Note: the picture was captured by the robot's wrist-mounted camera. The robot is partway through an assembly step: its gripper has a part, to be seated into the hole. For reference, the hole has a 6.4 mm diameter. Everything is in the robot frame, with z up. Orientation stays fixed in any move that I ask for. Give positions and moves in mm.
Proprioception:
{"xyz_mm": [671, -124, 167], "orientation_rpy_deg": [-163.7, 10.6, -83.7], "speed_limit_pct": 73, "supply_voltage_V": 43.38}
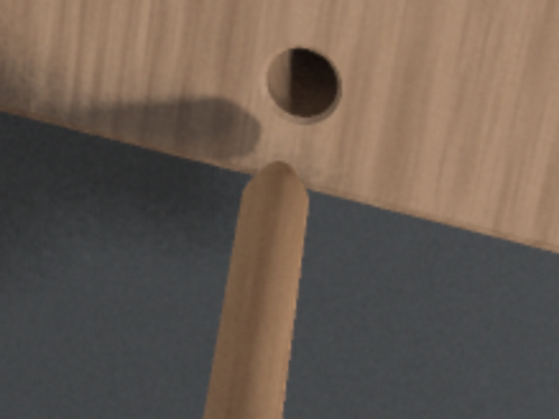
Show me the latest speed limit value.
73%
